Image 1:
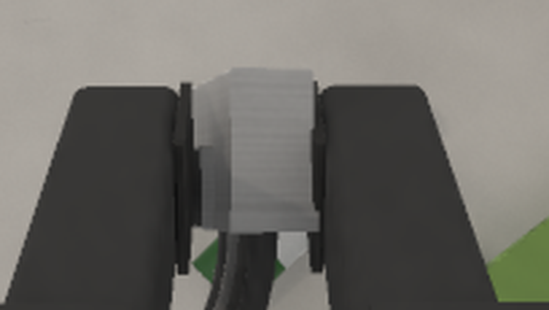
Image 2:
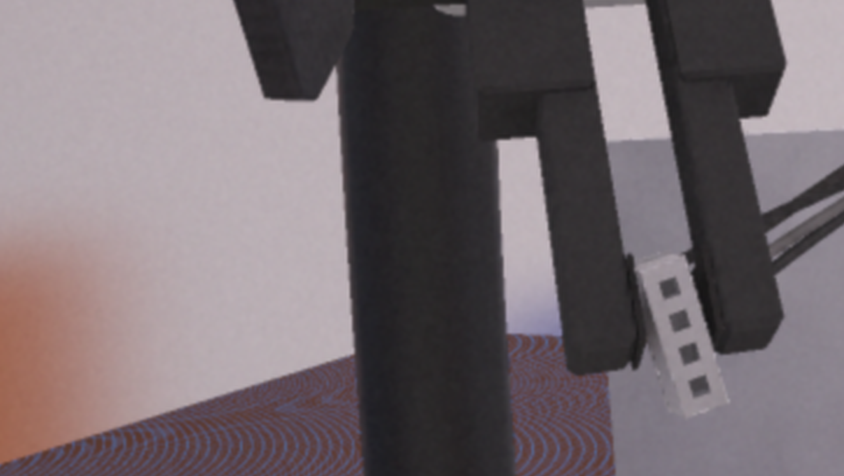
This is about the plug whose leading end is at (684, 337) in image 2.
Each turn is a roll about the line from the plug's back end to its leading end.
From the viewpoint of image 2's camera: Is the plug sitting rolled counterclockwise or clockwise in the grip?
Counterclockwise
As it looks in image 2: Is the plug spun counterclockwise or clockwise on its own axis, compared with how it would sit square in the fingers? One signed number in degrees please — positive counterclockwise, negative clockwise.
11
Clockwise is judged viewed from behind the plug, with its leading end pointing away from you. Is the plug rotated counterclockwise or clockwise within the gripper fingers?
Clockwise
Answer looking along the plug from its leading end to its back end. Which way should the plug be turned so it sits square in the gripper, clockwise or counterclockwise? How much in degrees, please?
Clockwise, 11°
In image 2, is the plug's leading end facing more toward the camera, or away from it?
Toward
